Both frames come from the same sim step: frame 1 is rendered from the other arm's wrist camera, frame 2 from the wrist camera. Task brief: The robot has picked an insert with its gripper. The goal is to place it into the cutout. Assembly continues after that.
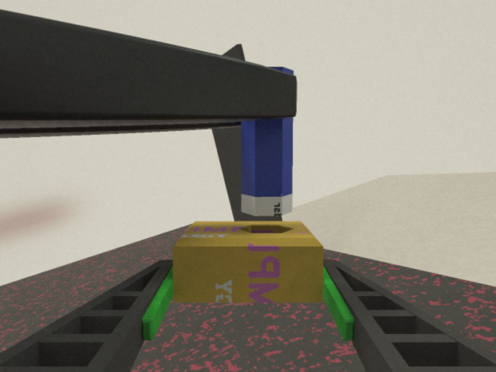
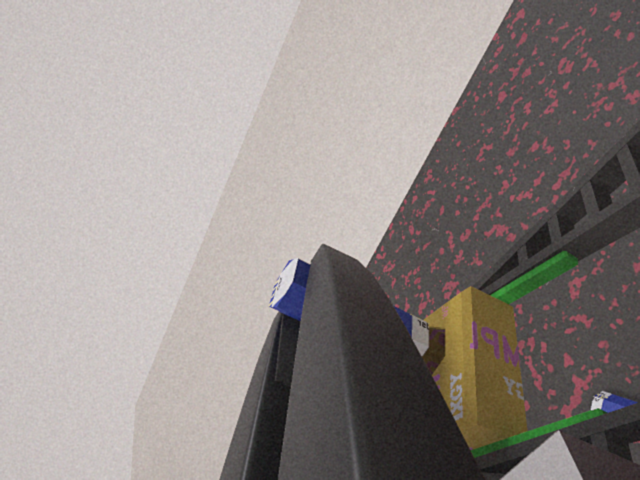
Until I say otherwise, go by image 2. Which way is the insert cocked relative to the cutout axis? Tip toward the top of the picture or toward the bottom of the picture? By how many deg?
Down, 2°

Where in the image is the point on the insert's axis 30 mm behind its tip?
[315, 298]

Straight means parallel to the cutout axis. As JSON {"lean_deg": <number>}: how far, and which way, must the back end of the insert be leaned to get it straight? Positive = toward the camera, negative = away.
{"lean_deg": -3}

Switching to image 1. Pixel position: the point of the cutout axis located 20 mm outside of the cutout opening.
[265, 158]

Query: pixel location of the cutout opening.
[265, 228]

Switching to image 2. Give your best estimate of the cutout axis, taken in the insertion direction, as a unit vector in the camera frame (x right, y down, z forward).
[0.88, 0.41, 0.25]

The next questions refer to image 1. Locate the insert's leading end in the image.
[266, 211]

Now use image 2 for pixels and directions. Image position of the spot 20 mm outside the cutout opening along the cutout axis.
[363, 324]

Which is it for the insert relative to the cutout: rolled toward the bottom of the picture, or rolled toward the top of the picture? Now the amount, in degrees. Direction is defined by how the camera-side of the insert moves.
Up, 1°

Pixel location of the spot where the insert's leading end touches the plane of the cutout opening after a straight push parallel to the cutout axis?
[428, 351]

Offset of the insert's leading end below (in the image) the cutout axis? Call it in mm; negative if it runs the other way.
0

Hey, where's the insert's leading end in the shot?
[413, 344]

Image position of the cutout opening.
[428, 352]

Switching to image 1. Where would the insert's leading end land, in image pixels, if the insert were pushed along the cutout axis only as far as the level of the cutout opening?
[266, 228]

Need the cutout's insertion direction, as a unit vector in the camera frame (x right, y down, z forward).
[0.00, 1.00, 0.07]

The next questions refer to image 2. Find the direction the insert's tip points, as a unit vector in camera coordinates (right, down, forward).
[0.85, 0.44, 0.29]

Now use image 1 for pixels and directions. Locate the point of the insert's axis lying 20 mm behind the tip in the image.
[267, 141]

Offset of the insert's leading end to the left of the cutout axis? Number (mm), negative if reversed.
0

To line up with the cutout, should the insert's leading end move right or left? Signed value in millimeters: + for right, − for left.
0

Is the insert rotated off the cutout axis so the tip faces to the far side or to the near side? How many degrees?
Far side, 3°
